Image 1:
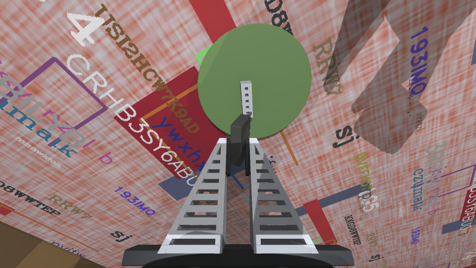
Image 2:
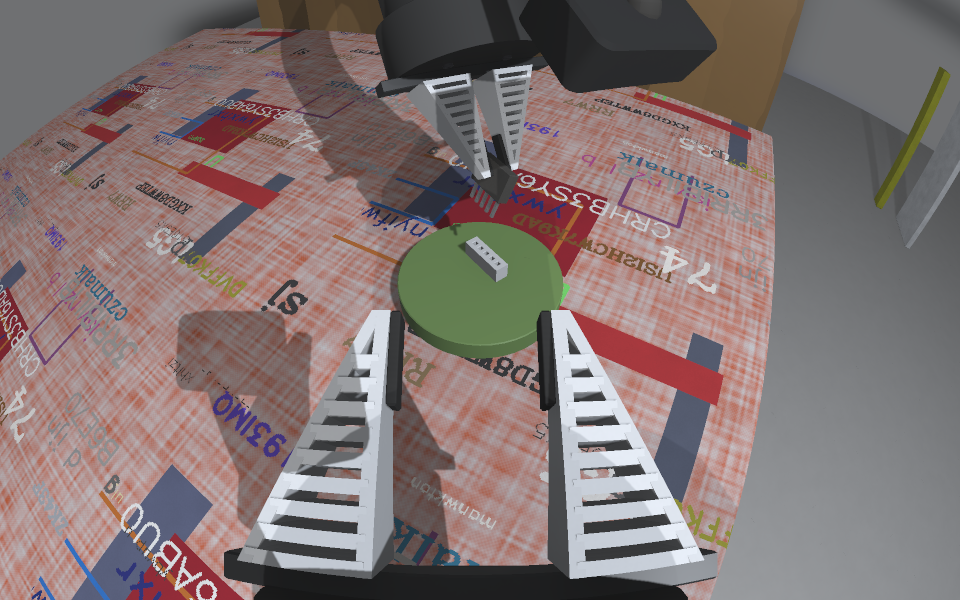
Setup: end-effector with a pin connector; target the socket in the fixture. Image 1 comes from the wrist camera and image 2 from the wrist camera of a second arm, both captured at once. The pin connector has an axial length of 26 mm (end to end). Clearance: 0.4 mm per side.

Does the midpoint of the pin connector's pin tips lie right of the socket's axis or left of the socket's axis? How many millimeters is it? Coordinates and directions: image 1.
3.3 mm left
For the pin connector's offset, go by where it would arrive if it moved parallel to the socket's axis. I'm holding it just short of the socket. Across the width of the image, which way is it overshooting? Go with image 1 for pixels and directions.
To the left.
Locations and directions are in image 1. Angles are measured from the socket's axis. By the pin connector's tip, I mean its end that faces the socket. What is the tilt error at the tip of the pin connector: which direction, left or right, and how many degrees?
Right, 24°
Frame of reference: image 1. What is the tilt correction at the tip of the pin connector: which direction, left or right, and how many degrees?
Left, 24°
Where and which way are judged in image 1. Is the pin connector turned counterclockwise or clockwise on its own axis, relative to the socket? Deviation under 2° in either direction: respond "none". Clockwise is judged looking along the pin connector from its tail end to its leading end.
clockwise
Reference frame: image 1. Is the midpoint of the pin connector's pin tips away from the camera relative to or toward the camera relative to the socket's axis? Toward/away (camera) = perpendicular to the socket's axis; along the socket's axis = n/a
away
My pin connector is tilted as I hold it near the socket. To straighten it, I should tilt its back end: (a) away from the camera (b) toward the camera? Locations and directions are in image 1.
a
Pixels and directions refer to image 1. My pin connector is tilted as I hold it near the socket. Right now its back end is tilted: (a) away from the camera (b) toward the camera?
b
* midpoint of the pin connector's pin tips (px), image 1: (249, 126)
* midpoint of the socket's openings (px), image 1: (247, 101)
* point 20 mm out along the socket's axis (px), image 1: (250, 111)
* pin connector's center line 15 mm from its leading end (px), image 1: (242, 137)
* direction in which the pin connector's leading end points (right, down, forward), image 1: [0.36, -0.47, 0.81]
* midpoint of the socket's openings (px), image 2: (486, 252)
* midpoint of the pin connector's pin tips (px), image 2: (480, 206)
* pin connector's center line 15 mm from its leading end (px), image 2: (491, 182)
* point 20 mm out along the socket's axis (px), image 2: (487, 226)
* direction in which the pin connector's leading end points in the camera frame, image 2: [-0.36, 0.75, 0.56]
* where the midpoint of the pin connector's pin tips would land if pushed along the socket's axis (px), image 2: (480, 244)
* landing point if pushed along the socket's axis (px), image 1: (245, 111)
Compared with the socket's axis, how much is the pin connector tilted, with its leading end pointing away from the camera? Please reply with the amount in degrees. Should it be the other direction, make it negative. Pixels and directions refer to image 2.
-14
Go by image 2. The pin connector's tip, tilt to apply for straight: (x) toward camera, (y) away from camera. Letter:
y
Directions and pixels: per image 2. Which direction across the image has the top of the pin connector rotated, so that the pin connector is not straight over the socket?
Right
